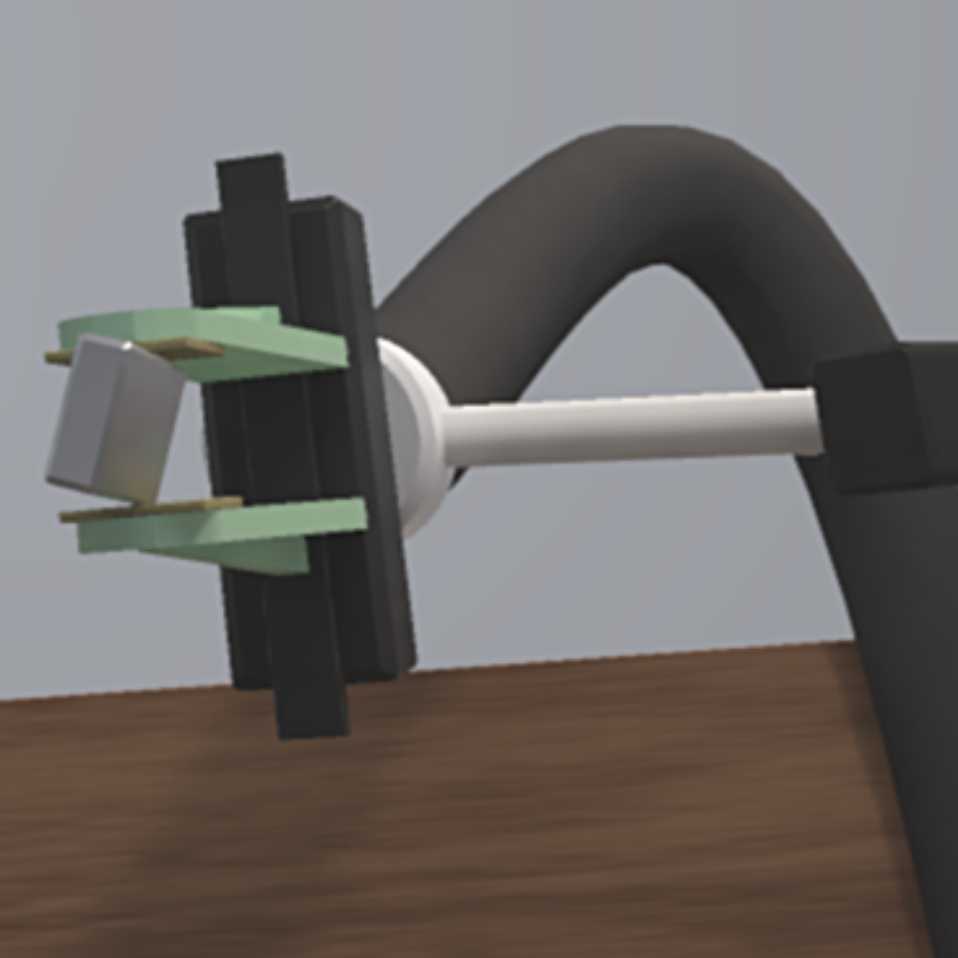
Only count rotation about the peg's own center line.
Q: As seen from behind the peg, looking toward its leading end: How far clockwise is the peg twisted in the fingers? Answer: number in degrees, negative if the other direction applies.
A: -19

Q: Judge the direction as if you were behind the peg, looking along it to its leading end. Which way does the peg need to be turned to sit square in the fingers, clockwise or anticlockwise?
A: Clockwise
